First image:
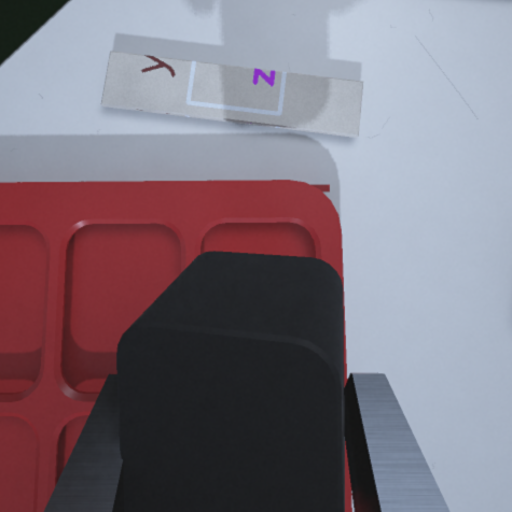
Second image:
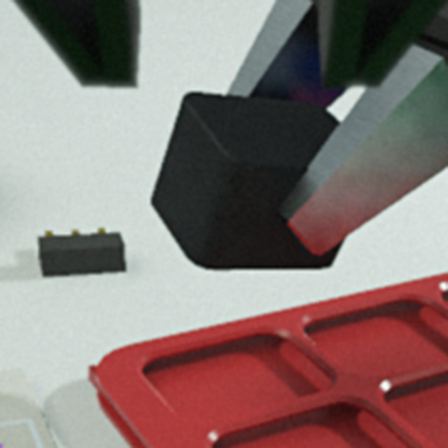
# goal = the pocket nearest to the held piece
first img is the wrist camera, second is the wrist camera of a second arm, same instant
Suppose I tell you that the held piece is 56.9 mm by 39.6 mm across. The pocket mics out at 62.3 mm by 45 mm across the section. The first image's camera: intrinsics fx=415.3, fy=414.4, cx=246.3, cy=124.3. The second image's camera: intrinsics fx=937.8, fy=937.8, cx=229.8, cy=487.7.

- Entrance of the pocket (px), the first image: (258, 306)
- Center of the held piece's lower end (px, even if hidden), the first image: (264, 362)
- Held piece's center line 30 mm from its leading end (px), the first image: (233, 461)
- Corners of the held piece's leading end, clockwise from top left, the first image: (190, 250), (340, 260), (342, 480), (196, 452)
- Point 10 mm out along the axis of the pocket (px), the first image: (259, 314)
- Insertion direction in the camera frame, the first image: [0.00, 0.13, 0.99]
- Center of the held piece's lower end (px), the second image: (243, 233)
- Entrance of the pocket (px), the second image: (236, 370)
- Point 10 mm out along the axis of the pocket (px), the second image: (238, 346)
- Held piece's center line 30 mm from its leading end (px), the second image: (276, 150)
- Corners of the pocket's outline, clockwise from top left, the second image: (131, 359), (277, 325), (343, 382), (189, 424)
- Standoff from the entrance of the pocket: 52.7 mm
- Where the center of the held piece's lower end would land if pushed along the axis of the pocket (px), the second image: (232, 371)
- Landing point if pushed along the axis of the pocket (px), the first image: (258, 301)
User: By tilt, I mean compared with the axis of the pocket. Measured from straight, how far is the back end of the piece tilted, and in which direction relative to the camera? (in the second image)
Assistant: 6°, toward the camera
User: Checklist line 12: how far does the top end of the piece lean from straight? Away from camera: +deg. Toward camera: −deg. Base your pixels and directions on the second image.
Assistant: -6°
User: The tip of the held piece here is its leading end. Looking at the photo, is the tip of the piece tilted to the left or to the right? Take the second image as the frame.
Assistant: To the left.
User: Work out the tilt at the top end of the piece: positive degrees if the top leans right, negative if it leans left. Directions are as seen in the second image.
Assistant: +16°
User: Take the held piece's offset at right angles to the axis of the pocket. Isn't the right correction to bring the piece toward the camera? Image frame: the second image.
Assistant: No
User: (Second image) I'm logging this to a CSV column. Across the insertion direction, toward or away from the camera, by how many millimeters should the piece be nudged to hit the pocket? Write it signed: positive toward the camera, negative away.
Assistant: -0.9
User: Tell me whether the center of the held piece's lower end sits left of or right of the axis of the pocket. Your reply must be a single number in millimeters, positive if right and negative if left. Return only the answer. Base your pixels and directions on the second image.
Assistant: -1.4
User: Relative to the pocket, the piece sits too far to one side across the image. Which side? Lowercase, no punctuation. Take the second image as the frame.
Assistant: left
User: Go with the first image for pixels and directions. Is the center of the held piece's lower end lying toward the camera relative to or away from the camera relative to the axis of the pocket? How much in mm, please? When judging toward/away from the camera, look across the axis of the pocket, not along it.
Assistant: Toward, 1.7 mm
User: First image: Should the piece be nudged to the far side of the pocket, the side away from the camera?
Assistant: Yes
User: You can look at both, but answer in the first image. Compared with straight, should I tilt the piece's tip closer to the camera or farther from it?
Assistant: Farther from the camera.
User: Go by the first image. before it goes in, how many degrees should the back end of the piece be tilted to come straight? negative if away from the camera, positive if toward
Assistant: +10°
